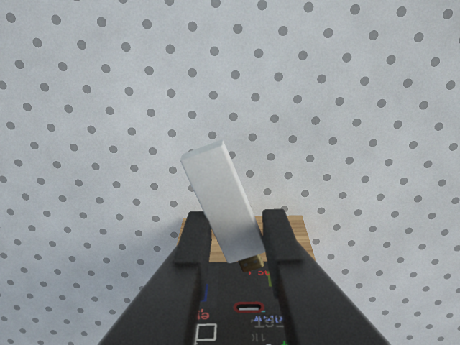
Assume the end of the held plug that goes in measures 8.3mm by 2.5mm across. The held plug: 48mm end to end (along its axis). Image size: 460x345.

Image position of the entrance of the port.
[248, 307]

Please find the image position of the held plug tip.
[253, 268]

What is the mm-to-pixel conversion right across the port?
2.9

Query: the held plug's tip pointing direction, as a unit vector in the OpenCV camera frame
[0.36, 0.86, 0.36]

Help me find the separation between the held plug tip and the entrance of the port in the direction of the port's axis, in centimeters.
1.0 cm

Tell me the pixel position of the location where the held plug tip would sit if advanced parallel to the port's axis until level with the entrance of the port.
[253, 291]

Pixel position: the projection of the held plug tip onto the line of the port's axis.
[248, 283]

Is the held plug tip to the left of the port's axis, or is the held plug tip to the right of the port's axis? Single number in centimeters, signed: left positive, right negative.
-0.2

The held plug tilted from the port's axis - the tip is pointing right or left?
right

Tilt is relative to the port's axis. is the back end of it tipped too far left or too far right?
left

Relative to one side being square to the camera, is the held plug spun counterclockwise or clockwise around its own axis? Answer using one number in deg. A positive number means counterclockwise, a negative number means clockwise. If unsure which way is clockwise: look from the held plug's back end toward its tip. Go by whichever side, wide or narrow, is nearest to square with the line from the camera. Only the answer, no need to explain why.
-12

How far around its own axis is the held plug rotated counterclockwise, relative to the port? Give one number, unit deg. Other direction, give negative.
+1

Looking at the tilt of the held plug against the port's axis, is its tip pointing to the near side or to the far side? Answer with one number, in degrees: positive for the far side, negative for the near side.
-1

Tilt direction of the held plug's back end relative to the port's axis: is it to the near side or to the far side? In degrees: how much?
far side, 1°

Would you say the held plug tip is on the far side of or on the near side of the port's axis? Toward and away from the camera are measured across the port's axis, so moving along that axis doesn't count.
far side
